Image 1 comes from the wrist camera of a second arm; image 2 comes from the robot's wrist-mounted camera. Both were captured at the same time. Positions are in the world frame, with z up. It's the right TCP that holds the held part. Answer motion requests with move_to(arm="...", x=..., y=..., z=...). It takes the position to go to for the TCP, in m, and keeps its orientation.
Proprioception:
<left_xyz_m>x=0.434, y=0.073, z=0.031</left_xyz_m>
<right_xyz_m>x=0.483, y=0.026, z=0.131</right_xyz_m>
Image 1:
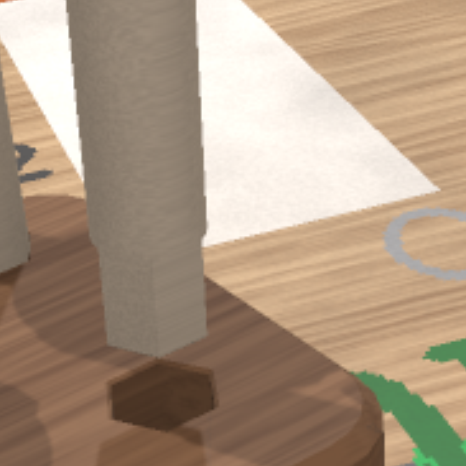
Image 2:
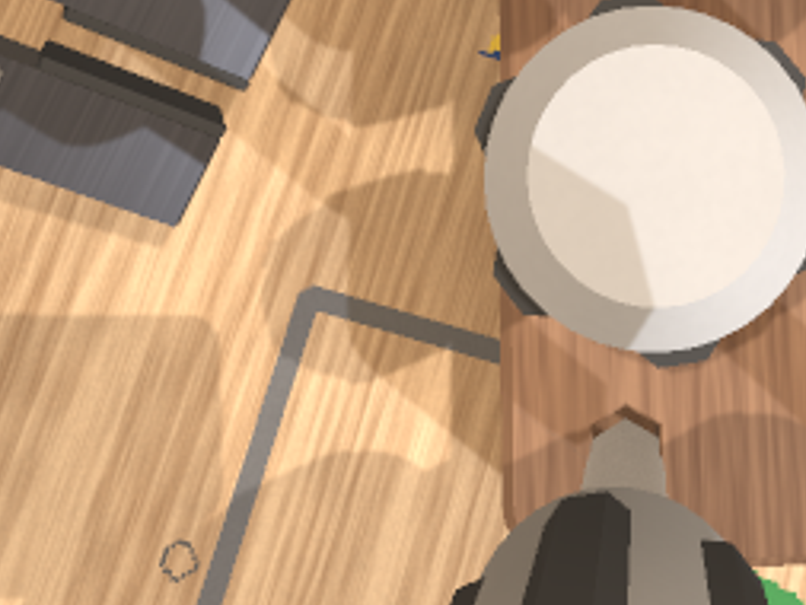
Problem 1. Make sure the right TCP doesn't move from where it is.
move_to(arm="right", x=0.483, y=0.026, z=0.131)
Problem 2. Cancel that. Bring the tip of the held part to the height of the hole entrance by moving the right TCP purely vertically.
move_to(arm="right", x=0.483, y=0.026, z=0.124)
